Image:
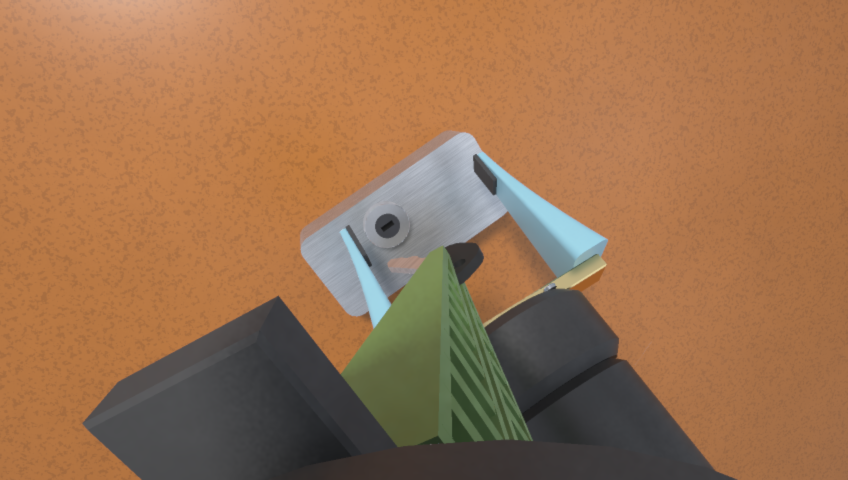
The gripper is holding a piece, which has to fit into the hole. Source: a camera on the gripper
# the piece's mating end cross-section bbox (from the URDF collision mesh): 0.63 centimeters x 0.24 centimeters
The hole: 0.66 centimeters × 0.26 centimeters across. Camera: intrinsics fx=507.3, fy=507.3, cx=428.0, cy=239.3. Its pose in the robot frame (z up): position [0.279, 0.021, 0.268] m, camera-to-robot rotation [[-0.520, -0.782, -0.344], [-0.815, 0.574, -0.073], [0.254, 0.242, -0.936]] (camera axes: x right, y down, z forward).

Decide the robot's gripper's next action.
Tilt the piece's rear end 23° to the left and 12° toward the bottom of the picture, pivoting on its tip. Move the piece 11 mm to the right and 2 mm toward the bottom of the picture. Then slide it straight in.

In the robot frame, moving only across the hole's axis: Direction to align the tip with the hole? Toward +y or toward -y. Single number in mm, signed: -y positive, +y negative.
8

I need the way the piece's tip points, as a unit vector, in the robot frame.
[0.04, 0.44, -0.90]

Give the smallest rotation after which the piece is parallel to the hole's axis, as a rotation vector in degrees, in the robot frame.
[-26, 2, 0]
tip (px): (391, 263)
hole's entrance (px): (387, 226)
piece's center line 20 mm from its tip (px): (425, 265)
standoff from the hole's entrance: 69 mm
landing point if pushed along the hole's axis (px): (364, 222)
